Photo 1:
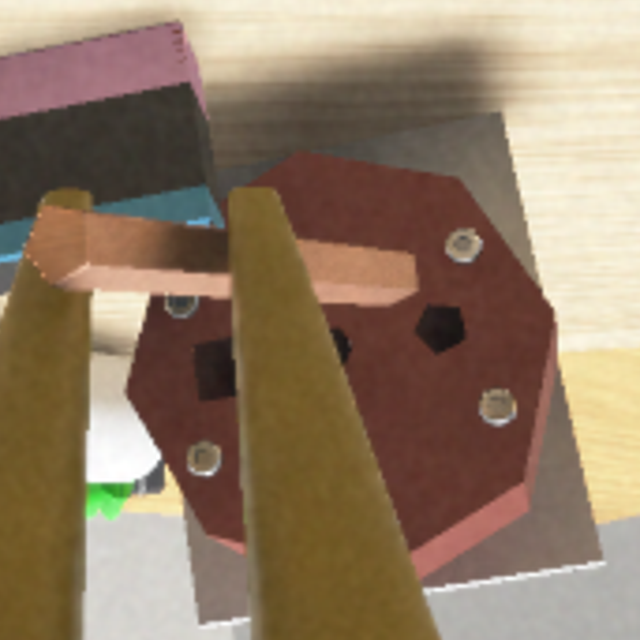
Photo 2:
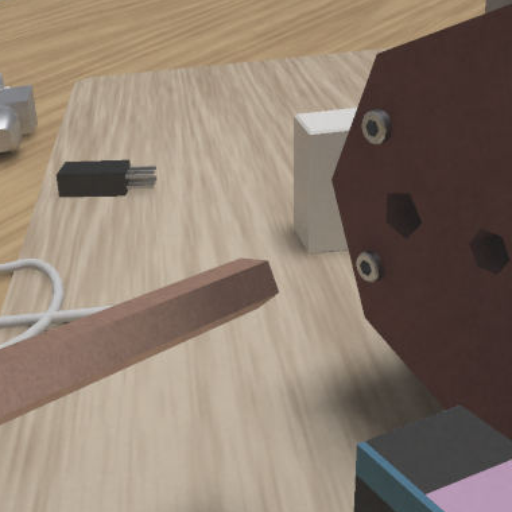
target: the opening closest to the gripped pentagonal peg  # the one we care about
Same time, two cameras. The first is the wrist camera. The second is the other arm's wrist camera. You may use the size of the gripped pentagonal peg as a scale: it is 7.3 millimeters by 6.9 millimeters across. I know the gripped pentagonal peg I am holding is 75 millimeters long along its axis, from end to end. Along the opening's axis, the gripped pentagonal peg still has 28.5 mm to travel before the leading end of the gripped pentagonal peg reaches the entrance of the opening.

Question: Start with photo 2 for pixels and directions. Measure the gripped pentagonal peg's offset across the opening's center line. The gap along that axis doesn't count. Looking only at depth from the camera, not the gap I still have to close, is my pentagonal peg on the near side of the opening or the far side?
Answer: It's on the near side.
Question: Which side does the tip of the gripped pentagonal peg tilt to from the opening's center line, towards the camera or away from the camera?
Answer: away
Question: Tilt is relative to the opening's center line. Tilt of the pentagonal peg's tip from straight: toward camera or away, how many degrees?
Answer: Away, 21°
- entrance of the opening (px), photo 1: (440, 327)
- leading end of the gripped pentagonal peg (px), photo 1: (393, 275)
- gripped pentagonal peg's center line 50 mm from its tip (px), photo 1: (199, 257)
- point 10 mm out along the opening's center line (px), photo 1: (435, 310)
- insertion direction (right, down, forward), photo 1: [0.24, 0.32, 0.92]
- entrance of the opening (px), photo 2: (401, 214)
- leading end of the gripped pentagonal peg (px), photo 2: (257, 280)
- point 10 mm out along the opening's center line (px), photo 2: (348, 231)
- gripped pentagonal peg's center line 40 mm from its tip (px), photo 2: (25, 377)
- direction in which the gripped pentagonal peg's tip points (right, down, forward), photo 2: [0.74, -0.23, 0.63]
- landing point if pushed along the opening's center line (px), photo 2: (420, 226)
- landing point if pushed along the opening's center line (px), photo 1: (413, 327)
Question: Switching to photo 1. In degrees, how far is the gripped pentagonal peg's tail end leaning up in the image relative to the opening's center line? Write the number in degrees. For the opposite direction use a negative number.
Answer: -11
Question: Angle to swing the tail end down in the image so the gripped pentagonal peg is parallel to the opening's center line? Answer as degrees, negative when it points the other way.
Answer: -11
